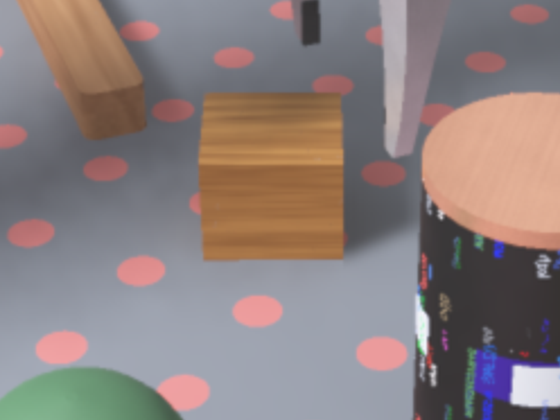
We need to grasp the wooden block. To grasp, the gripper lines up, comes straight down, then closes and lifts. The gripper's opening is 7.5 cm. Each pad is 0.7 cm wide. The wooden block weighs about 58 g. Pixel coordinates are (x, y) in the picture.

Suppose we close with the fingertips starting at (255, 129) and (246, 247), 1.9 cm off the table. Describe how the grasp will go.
It's held firmly, and lifts cleanly.
